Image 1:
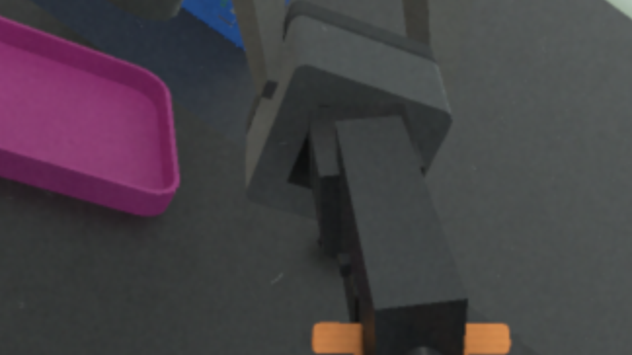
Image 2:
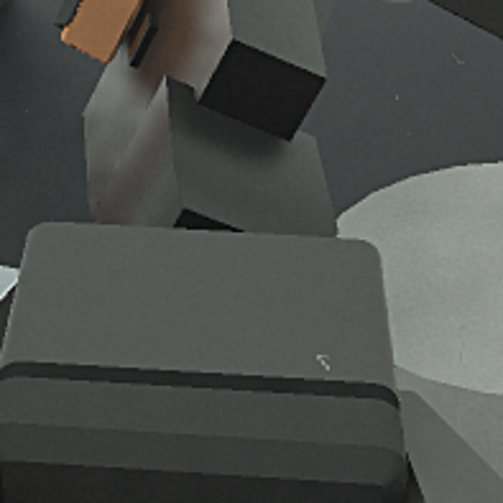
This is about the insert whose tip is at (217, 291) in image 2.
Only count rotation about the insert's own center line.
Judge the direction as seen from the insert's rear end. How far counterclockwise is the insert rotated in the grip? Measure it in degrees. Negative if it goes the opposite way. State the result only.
-1
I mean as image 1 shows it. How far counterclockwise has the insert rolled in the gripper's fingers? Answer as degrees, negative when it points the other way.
-1
